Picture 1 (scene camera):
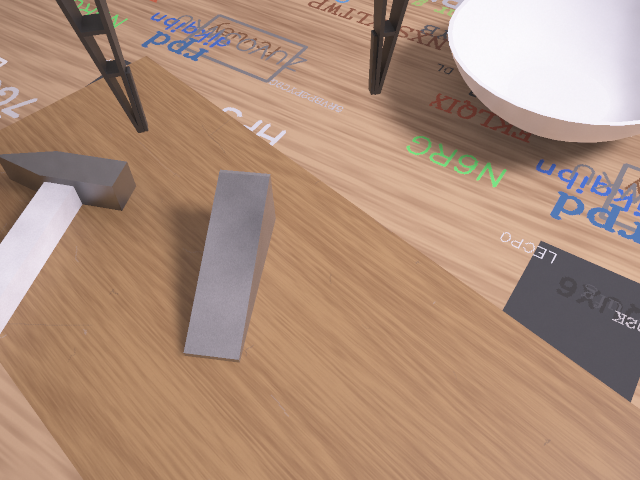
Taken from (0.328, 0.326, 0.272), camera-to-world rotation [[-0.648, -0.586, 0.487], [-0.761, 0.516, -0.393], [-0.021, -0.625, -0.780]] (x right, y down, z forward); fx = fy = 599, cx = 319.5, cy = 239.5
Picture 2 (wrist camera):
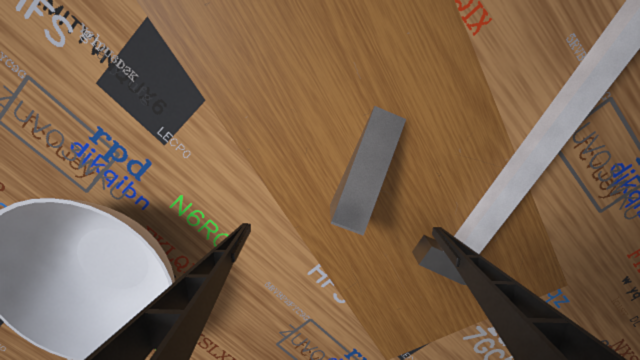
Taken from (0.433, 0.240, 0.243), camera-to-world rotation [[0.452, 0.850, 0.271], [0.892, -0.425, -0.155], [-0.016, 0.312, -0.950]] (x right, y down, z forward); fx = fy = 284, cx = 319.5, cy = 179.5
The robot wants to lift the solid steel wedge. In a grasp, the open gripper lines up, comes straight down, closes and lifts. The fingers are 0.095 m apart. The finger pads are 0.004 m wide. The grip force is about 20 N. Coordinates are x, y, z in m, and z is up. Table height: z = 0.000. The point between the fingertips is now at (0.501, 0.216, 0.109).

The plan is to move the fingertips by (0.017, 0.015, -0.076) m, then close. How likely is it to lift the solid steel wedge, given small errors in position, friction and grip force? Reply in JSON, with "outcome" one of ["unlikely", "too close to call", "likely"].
{"outcome": "unlikely"}
